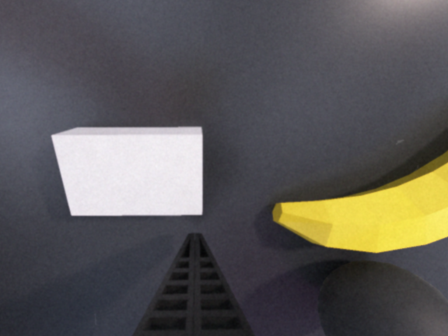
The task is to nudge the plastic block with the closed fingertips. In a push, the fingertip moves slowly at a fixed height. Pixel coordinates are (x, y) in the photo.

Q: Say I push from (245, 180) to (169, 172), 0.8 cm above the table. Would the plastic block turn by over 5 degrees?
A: No.
